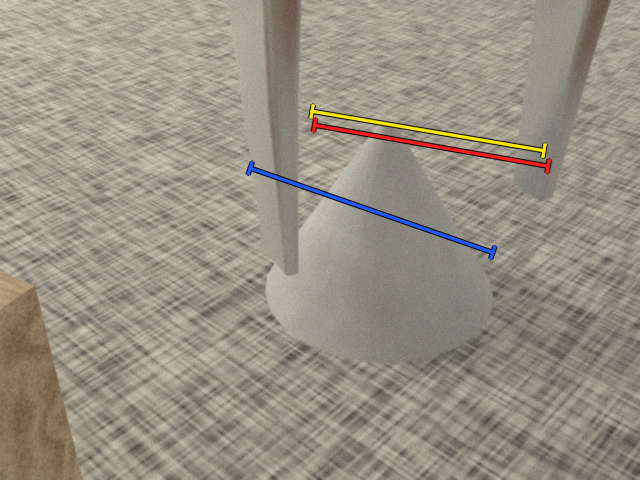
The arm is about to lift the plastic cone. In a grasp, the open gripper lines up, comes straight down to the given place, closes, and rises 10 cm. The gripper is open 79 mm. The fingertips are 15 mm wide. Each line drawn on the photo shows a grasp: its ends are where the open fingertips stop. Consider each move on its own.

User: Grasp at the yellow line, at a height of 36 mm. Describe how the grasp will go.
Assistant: The fingers miss it, and close on air.

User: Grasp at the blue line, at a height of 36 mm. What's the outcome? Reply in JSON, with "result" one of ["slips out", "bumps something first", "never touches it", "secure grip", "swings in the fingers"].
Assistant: {"result": "slips out"}

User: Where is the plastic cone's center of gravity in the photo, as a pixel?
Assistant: [380, 246]
